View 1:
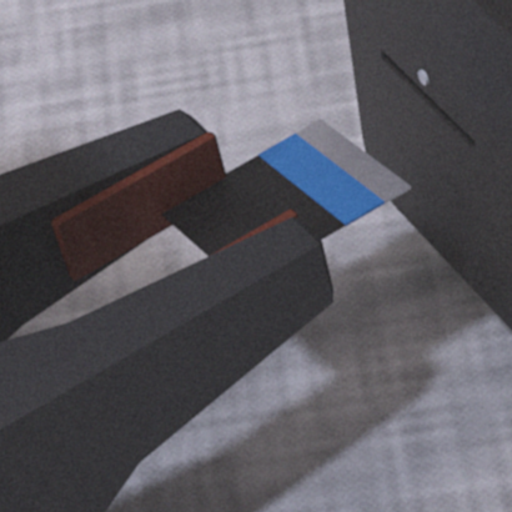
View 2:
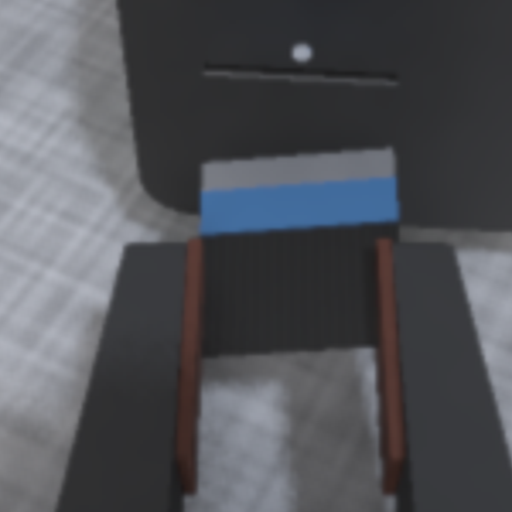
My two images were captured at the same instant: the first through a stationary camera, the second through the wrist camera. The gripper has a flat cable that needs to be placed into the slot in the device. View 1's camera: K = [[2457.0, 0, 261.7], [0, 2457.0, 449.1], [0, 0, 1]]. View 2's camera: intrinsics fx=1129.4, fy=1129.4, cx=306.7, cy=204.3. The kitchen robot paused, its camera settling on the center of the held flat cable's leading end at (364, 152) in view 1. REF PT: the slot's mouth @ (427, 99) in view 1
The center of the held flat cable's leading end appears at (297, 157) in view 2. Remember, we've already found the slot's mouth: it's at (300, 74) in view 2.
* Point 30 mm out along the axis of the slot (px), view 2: (287, 279)
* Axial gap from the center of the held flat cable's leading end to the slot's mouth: 10 mm

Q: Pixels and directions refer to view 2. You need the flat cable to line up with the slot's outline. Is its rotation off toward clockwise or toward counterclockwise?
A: It's off toward counterclockwise.
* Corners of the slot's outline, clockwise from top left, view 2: (204, 65), (397, 75), (396, 83), (204, 72)
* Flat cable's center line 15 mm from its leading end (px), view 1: (268, 208)

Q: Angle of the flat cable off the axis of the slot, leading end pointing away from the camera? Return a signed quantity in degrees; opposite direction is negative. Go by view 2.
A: -3

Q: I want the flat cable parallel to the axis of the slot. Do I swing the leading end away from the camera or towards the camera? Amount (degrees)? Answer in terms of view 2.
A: 3° away
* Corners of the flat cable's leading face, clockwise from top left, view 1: (322, 120), (408, 184), (408, 186), (323, 122)
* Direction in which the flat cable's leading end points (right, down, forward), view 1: [0.83, -0.50, 0.23]
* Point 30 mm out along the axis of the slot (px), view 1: (224, 193)

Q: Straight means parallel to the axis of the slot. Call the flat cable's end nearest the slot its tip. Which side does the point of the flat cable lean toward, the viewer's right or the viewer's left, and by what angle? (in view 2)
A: The viewer's left, 3°
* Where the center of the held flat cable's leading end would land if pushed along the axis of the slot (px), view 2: (301, 95)
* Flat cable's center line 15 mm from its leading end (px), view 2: (299, 265)

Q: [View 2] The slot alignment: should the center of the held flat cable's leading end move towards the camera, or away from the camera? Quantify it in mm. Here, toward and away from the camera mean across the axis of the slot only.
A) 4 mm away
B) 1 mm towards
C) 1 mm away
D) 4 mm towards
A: D

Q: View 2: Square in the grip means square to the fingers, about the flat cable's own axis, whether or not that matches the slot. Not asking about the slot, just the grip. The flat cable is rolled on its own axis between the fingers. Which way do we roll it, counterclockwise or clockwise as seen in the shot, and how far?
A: Clockwise, 8°

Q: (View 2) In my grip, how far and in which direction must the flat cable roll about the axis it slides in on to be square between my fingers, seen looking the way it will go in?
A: 8° clockwise
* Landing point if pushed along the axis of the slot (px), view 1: (430, 121)
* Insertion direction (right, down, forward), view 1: [0.87, -0.43, 0.24]

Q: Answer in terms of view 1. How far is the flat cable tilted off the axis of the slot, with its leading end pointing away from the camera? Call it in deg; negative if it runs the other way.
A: 0
